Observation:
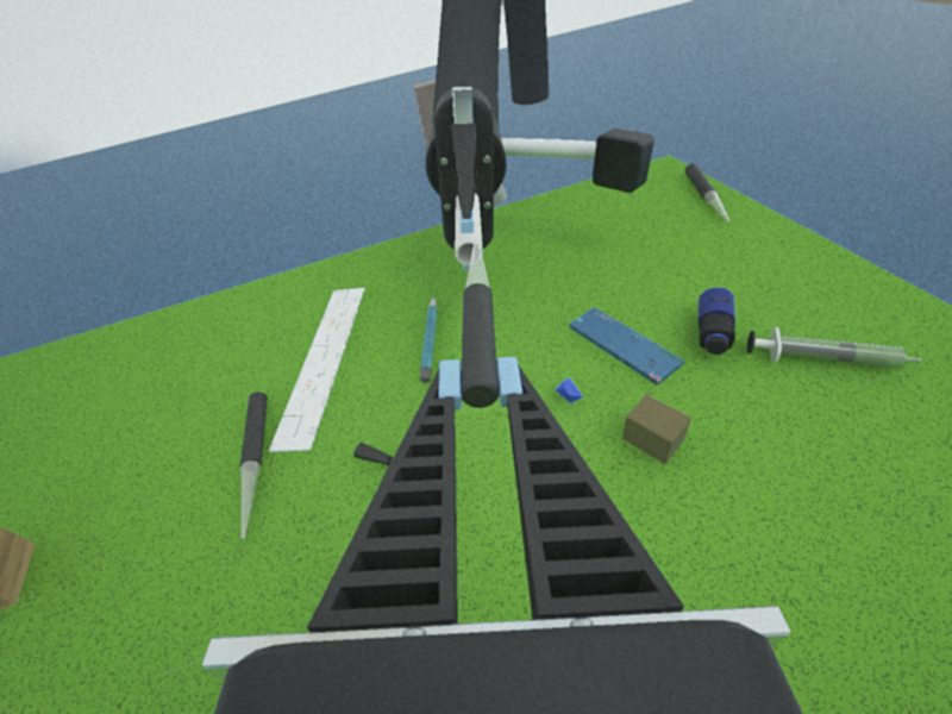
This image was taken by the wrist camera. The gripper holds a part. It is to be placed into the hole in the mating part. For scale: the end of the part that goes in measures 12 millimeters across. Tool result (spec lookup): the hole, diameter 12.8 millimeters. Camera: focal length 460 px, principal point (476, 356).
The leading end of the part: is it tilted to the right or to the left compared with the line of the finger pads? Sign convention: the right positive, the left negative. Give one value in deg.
2
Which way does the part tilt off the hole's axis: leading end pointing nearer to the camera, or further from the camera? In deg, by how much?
0 degrees
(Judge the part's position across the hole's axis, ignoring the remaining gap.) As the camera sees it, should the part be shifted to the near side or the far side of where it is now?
the far side
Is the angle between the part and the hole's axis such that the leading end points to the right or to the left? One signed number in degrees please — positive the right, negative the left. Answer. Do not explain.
1
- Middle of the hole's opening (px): (468, 253)
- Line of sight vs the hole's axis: 28 degrees
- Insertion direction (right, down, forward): [-0.03, -0.65, 0.76]
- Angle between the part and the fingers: 2 degrees
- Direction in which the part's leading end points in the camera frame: [-0.01, -0.65, 0.76]
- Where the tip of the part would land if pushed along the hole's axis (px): (476, 239)
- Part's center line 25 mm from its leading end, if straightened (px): (477, 264)
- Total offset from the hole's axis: 9.9 mm
